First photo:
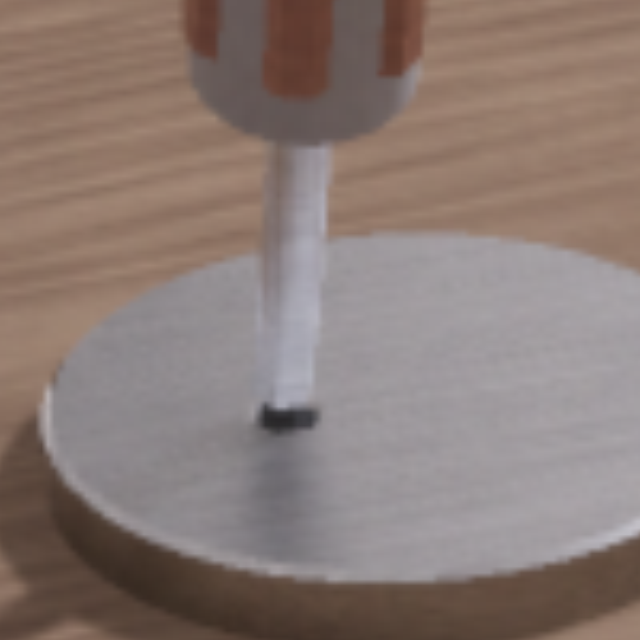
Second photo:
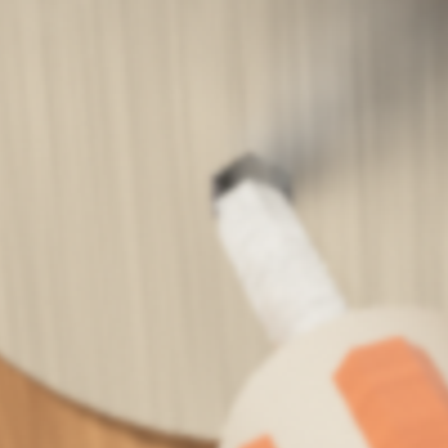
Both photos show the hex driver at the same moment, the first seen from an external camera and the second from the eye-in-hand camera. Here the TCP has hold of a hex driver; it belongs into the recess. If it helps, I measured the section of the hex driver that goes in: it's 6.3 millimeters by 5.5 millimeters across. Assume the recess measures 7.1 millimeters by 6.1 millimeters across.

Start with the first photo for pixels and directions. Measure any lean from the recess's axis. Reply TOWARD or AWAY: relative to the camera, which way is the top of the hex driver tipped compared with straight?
TOWARD

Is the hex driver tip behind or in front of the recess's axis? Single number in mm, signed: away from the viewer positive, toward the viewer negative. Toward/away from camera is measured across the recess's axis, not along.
-0.2

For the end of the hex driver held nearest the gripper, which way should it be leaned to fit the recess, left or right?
left
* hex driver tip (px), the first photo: (282, 391)
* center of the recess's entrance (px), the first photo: (285, 415)
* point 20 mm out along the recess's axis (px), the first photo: (278, 240)
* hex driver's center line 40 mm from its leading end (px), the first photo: (300, 102)
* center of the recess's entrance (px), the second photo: (251, 196)
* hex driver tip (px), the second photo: (250, 212)
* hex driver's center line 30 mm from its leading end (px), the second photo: (331, 364)
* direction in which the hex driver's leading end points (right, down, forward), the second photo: [-0.35, -0.26, 0.90]
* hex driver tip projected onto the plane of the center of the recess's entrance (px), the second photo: (254, 199)
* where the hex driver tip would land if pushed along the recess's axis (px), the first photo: (283, 416)

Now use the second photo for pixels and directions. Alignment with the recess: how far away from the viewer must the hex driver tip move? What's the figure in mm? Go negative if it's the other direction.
-0.2

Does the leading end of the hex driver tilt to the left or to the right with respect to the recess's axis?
left

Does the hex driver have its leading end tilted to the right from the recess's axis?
no
